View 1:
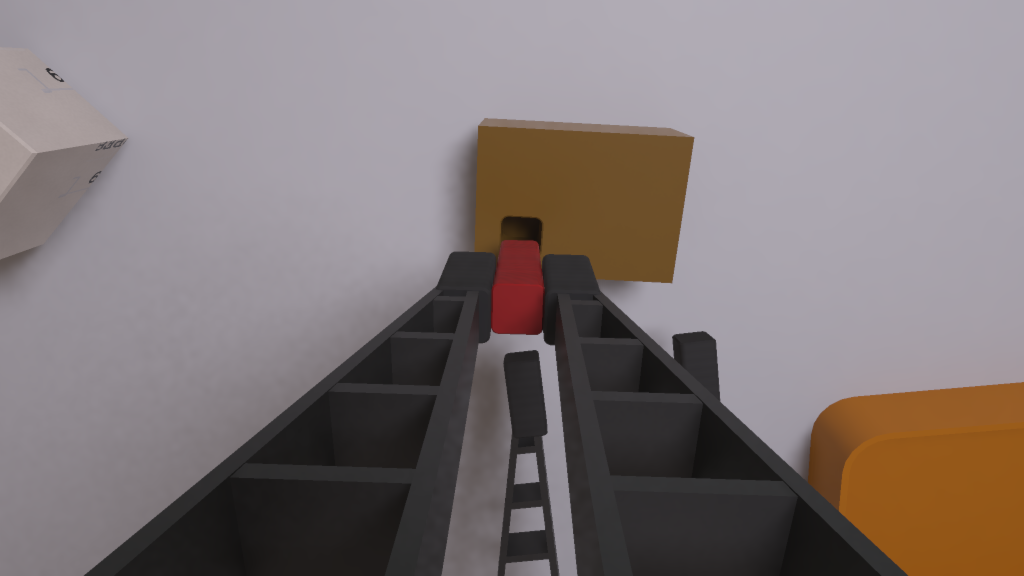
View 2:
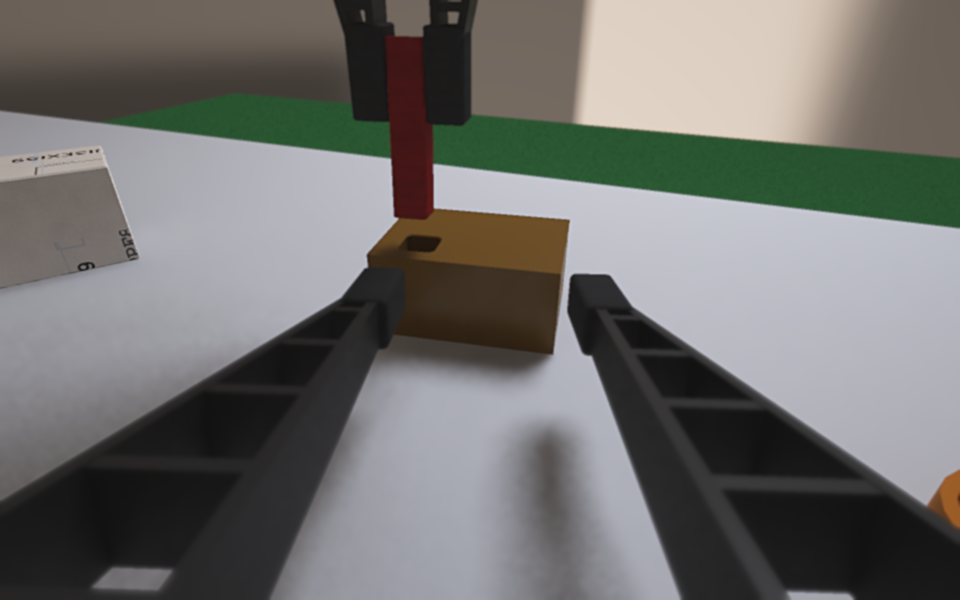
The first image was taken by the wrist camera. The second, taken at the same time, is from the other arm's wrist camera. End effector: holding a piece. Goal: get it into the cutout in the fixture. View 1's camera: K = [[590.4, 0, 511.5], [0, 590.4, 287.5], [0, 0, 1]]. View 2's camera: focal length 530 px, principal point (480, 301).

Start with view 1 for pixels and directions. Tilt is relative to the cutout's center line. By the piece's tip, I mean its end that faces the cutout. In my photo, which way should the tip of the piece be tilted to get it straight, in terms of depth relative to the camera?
Toward the camera
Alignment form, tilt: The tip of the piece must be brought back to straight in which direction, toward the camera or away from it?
The tip must be brought back 5° toward the camera.
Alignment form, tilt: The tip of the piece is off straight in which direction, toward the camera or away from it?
The tip is off straight by 5° away from the camera.
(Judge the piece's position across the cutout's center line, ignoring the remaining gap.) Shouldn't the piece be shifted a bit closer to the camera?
Yes
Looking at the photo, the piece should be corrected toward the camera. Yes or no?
Yes
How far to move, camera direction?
3.2 mm toward the camera.
